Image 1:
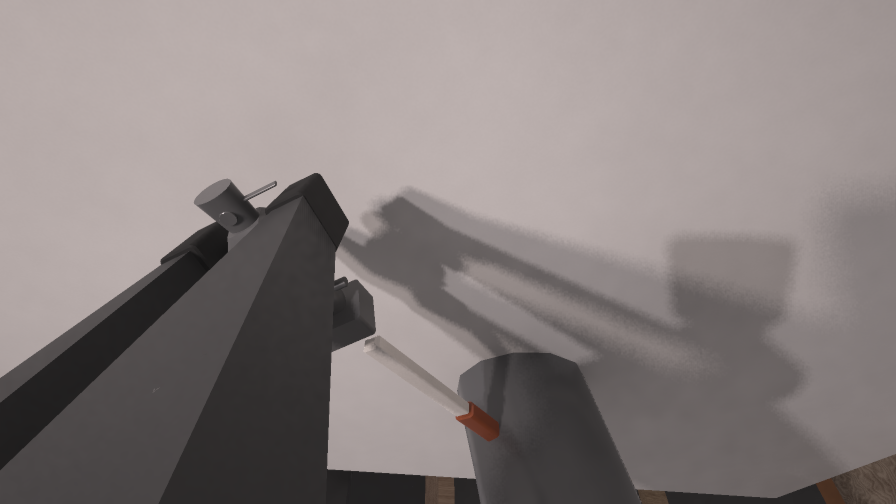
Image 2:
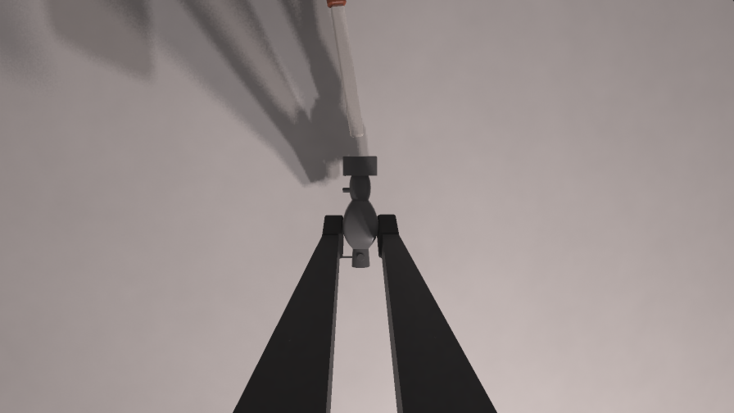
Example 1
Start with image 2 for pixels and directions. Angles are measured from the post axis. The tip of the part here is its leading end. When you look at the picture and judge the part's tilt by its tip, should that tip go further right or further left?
The tip should go further left.

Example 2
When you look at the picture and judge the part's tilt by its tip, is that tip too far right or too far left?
The tip is too far right.

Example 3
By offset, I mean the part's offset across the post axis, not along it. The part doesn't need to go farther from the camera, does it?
No, it doesn't.

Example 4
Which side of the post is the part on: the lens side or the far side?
the far side

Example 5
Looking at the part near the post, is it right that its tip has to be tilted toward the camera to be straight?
Yes

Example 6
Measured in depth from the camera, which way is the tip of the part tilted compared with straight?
Away from the camera

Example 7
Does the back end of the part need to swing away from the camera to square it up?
Yes
